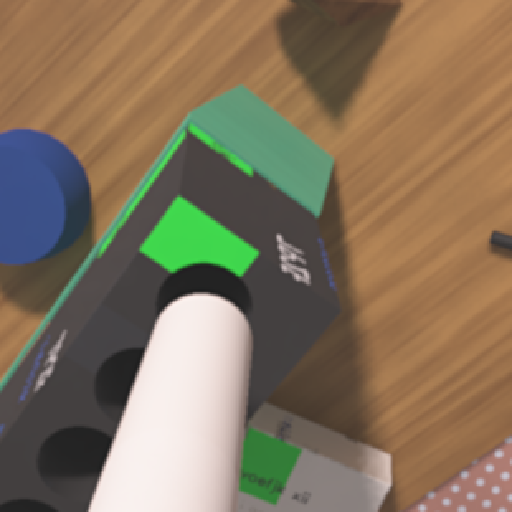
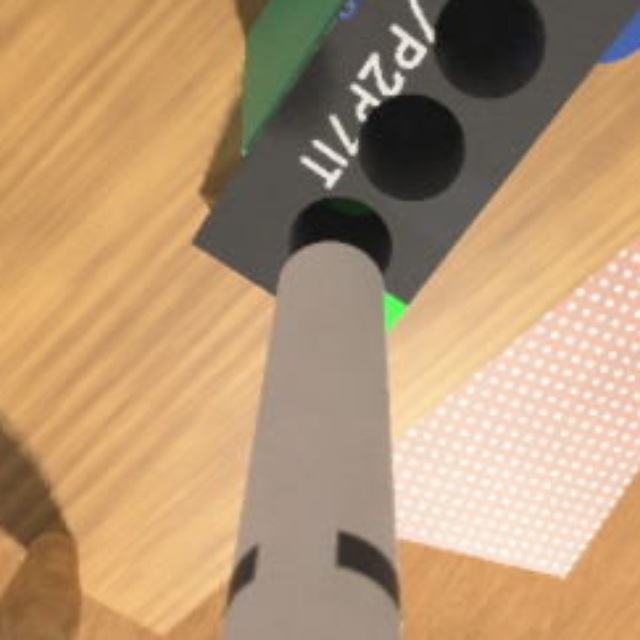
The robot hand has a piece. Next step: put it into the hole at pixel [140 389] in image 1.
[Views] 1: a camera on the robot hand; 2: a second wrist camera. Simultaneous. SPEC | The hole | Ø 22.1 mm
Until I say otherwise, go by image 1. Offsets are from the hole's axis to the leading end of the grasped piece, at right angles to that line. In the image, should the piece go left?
Yes
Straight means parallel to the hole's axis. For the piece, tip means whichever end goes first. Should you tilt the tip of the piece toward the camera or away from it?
toward
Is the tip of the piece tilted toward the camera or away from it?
away
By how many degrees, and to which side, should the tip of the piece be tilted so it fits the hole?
4° to the left
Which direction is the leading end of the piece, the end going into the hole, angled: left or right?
right
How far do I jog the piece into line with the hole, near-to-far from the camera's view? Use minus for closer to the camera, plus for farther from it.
+24.2 mm
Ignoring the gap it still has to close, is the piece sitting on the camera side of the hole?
Yes
